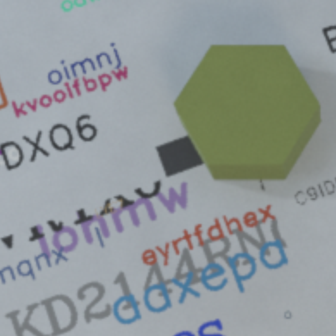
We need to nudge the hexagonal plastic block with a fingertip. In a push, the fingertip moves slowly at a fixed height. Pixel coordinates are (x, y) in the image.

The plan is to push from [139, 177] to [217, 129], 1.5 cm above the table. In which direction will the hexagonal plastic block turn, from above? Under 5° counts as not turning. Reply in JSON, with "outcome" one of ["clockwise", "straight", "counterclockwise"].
{"outcome": "straight"}
